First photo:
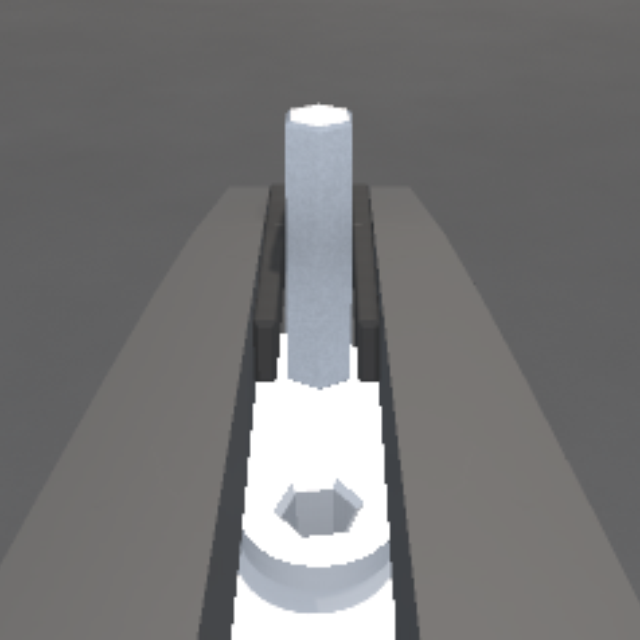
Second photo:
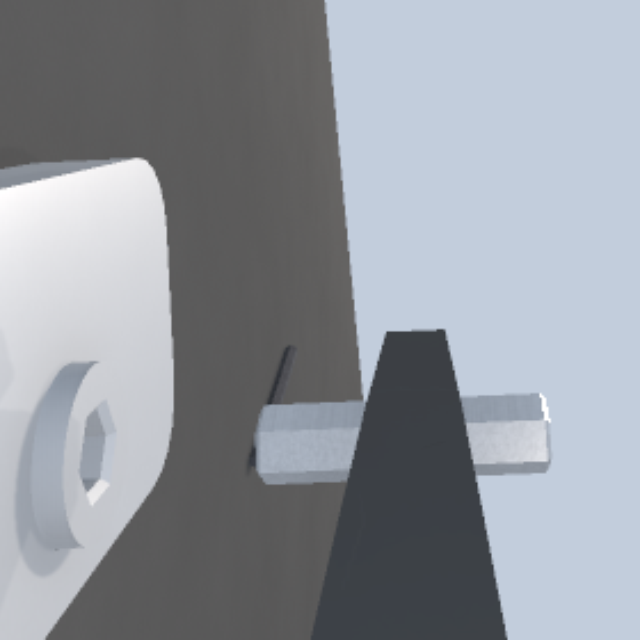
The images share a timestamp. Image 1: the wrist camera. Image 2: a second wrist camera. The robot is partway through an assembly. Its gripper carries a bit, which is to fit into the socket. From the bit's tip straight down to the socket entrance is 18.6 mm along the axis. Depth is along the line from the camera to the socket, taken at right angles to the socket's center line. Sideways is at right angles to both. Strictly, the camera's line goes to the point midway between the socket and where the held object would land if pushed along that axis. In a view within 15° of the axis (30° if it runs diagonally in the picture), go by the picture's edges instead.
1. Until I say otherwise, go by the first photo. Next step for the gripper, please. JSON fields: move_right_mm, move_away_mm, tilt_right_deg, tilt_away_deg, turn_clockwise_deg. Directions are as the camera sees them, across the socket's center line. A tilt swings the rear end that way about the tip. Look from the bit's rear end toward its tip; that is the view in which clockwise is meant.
{"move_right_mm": 0.0, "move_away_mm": 0.1, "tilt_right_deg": 0, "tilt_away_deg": 0, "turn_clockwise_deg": 21}
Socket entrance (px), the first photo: (319, 506)
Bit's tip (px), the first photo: (319, 372)
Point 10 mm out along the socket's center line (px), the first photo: (319, 435)
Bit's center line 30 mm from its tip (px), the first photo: (318, 135)
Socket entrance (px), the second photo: (98, 451)
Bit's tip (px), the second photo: (261, 444)
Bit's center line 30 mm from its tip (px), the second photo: (525, 433)
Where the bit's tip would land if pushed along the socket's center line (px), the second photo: (98, 451)
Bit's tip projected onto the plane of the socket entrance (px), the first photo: (319, 506)
